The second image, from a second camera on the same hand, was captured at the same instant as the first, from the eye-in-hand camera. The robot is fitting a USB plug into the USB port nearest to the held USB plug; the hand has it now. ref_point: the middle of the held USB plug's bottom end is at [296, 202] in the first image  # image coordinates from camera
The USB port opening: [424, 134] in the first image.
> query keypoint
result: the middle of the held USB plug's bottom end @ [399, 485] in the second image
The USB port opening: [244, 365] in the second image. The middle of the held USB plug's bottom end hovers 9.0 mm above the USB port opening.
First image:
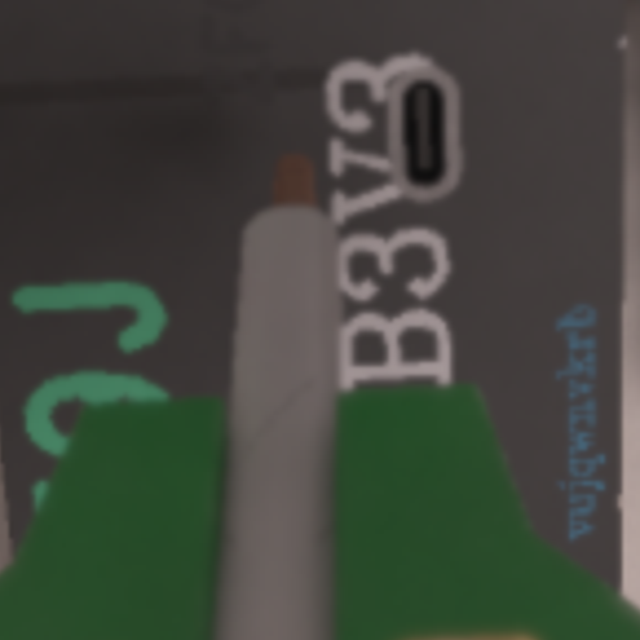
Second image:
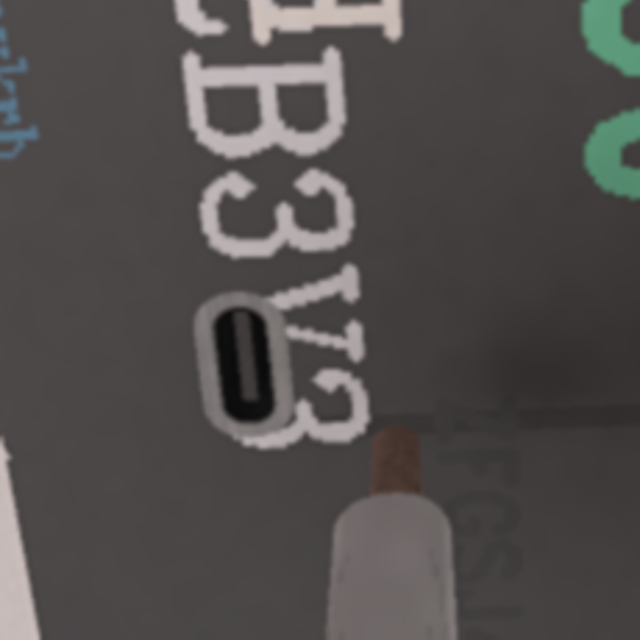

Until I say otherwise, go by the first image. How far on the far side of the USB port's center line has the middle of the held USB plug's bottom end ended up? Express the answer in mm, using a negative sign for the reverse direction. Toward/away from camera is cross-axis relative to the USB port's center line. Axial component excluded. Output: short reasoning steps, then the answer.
The first image: tip at [296, 202], USB port at [424, 134]
The second image: tip at [399, 485], USB port at [244, 365]
Let g be the gap along the axis, d the offset away from the first image's camera, and s the offset to the right in the first image
s ≈ -9.1 mm
In the first image it looks 3.4 mm out along the axis: 0.52 g + 0.85 d + 0.06 s = 3.4
In the second image it looks 5.4 mm out along the axis: 0.68 g - 0.72 d + 0.14 s = 5.4
Solving: g = 8.9 mm, d = -0.8 mm
Final answer: -0.8
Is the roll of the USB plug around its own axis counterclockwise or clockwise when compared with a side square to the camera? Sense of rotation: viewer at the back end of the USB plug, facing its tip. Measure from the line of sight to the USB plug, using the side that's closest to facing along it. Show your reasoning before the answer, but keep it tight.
Across its tip, its midline runs from [277, 203] to [315, 201]
Square to the camera, that would run from [277, 201] to [315, 202]
So it's rolled about 4° counterclockwise
Final answer: Counterclockwise
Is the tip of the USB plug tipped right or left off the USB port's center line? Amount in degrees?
Right, 1 deg
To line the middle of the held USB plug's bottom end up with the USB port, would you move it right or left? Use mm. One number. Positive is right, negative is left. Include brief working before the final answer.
Tip at [296, 202], USB port at [424, 134]
Gap along the axis ≈ 9.0 mm
Pushed straight in, it lands at [298, 131]
Its miss has a component of 125.4 px left
Scale that way ≈ 13.77 px/mm
Offset = 125.4 / 13.77 = 9.1 mm
Final answer: +9.1
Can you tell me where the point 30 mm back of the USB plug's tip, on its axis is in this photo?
[282, 593]
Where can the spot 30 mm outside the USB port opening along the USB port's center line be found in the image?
[455, 421]
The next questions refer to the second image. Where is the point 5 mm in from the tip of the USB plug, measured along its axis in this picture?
[397, 550]
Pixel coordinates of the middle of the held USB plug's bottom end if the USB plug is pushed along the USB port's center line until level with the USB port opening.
[403, 369]
